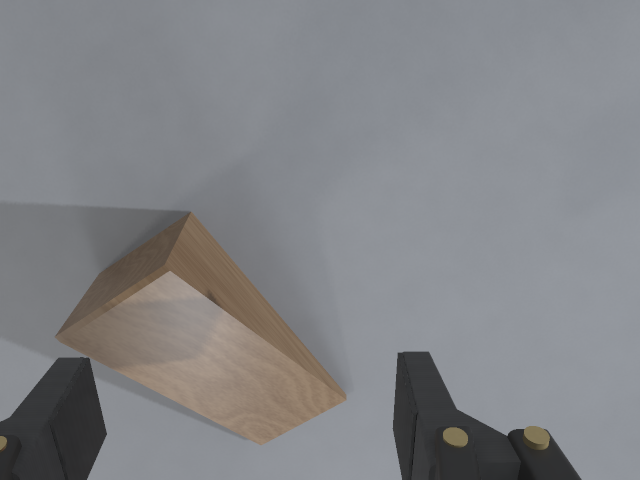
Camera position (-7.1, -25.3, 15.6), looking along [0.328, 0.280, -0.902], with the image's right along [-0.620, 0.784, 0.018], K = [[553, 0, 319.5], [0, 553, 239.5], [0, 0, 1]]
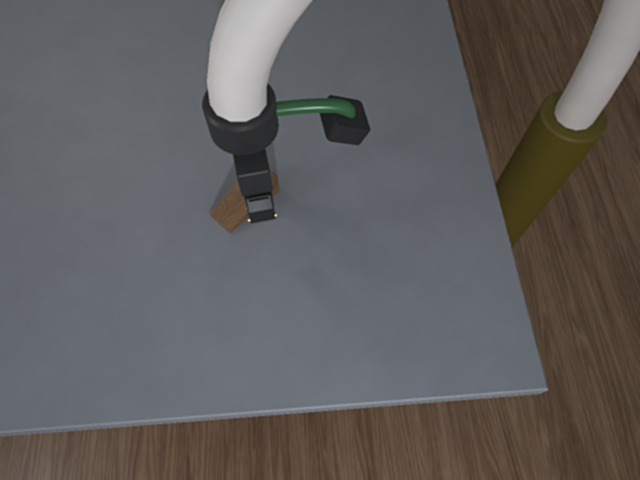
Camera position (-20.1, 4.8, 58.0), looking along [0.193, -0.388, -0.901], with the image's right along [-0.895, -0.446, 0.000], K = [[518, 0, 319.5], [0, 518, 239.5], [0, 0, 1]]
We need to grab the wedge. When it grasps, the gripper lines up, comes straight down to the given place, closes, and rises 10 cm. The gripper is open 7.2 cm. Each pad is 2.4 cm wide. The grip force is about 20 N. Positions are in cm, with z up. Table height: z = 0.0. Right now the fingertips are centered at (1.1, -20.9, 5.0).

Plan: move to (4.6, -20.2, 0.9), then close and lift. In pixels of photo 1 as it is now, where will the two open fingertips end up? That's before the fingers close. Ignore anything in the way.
(107, 384) and (323, 380)

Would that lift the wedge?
No.

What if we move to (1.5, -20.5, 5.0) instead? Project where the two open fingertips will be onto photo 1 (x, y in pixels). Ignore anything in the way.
(105, 414) and (396, 409)

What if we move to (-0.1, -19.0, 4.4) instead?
(195, 387) and (476, 382)
